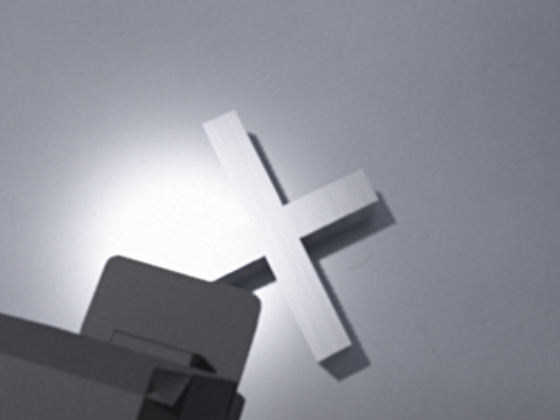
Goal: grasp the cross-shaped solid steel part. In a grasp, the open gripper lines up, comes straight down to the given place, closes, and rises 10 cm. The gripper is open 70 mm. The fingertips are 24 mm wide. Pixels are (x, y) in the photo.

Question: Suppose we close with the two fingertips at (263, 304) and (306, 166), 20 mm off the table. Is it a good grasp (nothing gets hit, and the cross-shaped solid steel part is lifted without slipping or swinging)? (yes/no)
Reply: yes
